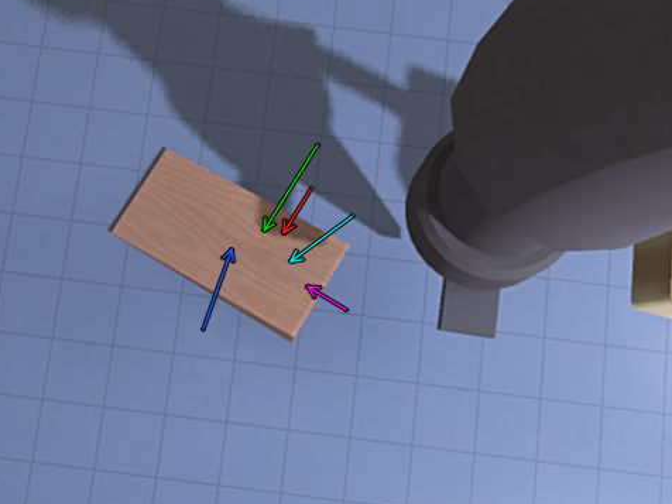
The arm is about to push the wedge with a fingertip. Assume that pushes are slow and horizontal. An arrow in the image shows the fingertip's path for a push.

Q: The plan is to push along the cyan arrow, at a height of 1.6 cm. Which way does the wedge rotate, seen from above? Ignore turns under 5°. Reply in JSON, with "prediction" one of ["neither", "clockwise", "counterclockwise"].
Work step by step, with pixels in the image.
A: The push goes from (352, 216) to (290, 261).
In the image, it goes mostly left.
The center of mass is at (251, 255).
The push's line passes below the center of mass.
Pushing left, below the center of mass, turns it clockwise.
Answer: {"prediction": "clockwise"}
